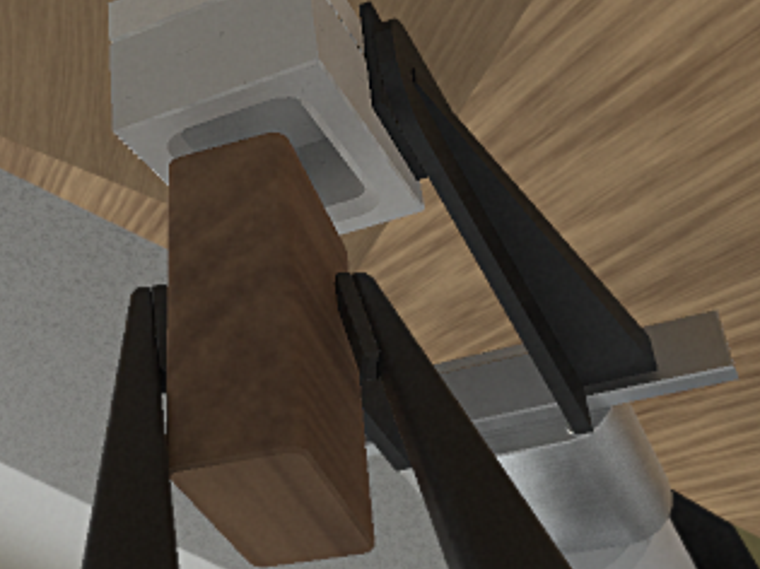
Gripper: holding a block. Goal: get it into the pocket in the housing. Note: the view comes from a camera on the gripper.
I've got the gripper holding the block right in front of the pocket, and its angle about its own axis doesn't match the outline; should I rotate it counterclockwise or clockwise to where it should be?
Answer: Rotate it 5° counterclockwise.
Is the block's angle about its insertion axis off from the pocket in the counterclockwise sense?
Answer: No.
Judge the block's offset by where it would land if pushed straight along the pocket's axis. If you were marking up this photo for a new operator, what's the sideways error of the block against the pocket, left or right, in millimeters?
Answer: Left, 2.8 mm
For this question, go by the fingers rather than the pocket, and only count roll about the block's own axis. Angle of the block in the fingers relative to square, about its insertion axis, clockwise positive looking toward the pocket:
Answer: -22°
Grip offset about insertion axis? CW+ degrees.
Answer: -22°
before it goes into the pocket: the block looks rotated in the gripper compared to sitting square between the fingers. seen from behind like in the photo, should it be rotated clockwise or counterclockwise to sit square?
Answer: clockwise
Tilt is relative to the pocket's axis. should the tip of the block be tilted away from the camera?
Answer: no
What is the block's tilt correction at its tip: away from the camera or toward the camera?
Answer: The tip needs 7° toward the camera.
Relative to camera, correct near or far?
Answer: Far
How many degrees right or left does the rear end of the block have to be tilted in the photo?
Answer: 3° right.
